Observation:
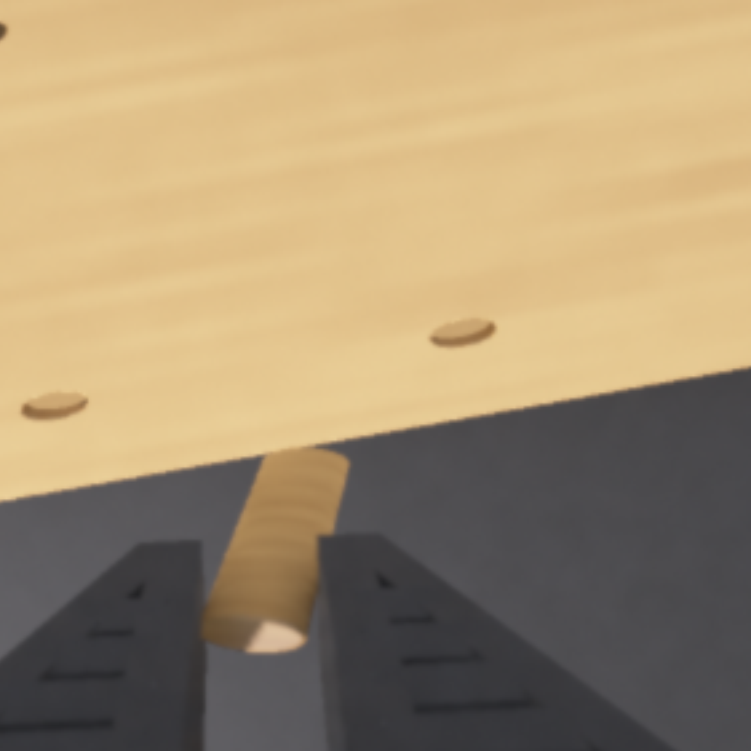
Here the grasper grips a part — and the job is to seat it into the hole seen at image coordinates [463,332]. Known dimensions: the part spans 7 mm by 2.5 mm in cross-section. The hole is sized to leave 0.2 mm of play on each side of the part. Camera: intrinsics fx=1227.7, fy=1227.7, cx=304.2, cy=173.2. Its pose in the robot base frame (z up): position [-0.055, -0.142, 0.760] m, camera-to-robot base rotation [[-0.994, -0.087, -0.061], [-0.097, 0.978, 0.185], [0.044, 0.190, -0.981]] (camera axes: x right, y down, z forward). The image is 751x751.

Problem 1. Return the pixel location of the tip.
(306, 460)
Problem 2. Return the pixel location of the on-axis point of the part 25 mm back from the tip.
(251, 633)
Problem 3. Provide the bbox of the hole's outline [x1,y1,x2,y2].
[430, 318, 496, 346]
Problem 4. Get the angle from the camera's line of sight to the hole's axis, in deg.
20.8°
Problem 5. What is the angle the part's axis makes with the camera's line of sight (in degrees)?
26.4°
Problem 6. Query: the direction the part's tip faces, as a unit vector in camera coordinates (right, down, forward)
[0.14, -0.21, 0.97]
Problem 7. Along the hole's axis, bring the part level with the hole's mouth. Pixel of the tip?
(292, 327)
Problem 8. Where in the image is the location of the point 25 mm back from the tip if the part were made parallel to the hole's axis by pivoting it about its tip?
(325, 628)
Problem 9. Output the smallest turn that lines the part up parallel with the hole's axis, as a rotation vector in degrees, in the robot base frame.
[2, -10, 0]
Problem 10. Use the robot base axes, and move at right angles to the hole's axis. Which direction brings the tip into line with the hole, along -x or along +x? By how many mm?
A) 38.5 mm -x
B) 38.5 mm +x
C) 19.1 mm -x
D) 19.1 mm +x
C
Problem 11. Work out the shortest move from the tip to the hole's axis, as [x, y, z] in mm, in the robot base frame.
[-19.1, -0.9, 0.0]
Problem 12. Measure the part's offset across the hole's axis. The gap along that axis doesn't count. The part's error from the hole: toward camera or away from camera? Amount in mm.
Toward camera, 6.8 mm.
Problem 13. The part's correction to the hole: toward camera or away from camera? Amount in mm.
Away from camera, 6.8 mm.
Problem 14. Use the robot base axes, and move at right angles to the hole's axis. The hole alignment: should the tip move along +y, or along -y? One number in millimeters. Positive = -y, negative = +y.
0.9
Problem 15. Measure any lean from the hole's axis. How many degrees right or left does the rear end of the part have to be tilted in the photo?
10.4° right.
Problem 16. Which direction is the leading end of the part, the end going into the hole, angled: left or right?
right
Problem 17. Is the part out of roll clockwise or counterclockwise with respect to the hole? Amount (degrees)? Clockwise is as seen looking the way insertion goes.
clockwise, 8.7°
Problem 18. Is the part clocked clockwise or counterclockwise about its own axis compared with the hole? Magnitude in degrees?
clockwise, 8.7°
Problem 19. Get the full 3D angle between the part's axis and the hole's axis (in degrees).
10.7°
